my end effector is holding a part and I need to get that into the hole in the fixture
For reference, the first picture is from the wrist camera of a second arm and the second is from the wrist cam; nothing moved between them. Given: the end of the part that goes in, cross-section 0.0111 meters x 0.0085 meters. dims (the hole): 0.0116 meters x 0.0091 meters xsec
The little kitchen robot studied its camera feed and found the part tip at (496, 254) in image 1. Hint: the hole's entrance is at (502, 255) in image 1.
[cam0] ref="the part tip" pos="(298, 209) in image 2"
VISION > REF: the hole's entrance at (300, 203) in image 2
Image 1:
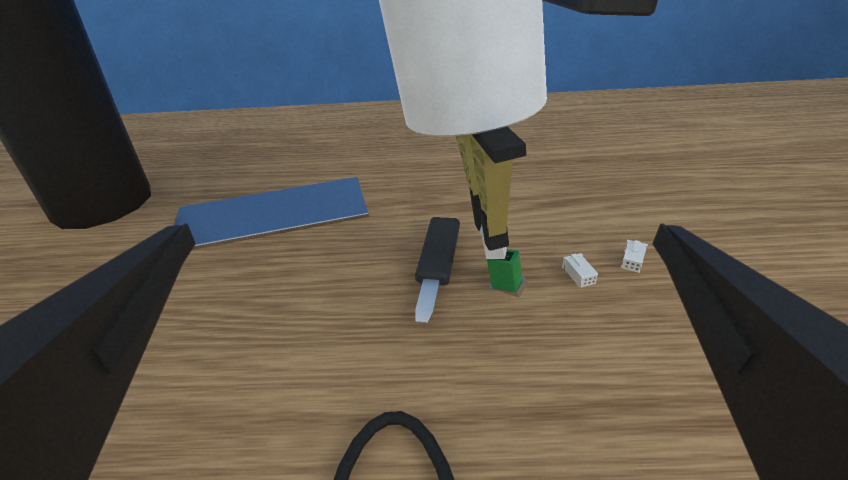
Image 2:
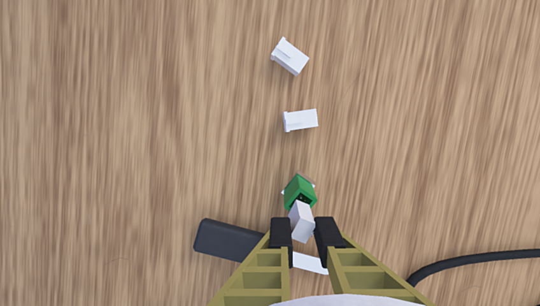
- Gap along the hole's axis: 0.7 mm
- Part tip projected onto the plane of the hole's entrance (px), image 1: (496, 255)
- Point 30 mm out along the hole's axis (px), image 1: (496, 212)

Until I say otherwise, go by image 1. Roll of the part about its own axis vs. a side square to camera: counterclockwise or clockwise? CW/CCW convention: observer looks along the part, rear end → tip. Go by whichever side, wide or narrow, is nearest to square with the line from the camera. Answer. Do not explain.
Clockwise
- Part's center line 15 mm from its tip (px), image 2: (301, 224)

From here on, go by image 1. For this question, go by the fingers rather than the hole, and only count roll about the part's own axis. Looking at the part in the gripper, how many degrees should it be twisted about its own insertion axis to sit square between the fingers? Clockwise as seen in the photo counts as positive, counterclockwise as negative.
-26°

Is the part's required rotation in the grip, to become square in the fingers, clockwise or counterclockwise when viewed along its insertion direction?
Counterclockwise
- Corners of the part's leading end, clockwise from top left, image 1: (488, 250), (506, 250), (504, 259), (486, 259)
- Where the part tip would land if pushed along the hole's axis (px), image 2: (298, 209)

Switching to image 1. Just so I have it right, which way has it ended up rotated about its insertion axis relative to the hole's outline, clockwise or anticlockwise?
Anticlockwise

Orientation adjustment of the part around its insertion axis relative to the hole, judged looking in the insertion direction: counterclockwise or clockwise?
clockwise

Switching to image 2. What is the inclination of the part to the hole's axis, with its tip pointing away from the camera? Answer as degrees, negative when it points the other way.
-2

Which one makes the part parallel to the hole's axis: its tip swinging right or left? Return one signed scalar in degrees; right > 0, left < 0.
2
